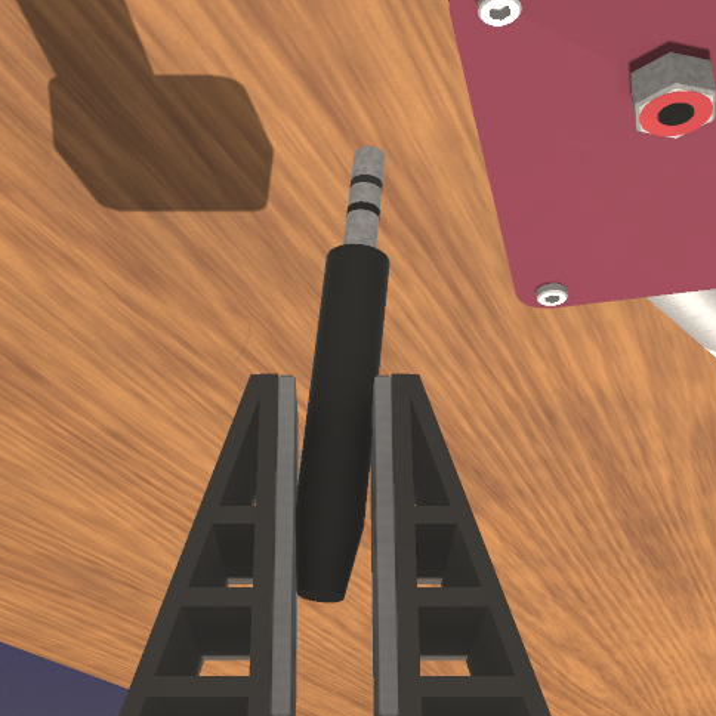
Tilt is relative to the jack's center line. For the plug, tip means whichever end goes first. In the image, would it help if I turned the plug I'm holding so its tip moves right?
No
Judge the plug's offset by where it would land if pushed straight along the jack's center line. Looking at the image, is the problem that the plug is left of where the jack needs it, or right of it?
It's left of it.
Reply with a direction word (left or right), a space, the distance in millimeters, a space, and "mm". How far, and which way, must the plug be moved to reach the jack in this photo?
right 34.4 mm
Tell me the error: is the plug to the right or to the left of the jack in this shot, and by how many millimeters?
To the left, 34.4 millimeters
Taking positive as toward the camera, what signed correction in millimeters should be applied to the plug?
-11.5 mm
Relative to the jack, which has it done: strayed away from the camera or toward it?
toward
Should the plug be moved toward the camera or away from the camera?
away from the camera
